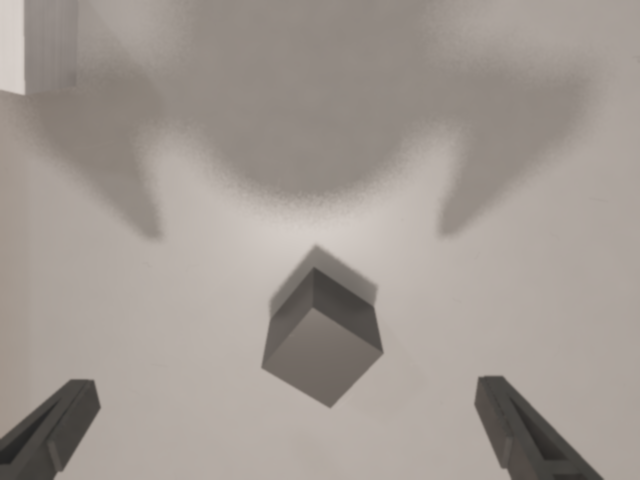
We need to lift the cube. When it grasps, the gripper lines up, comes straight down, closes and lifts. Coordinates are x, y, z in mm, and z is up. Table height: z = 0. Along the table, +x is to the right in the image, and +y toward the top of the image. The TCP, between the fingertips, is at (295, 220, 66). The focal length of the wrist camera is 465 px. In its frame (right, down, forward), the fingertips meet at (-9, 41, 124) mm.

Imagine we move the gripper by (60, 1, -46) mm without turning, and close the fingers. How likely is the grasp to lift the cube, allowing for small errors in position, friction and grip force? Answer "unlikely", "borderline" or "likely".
unlikely

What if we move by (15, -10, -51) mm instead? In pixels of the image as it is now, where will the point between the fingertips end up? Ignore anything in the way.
(335, 318)

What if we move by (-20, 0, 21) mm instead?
(191, 454)
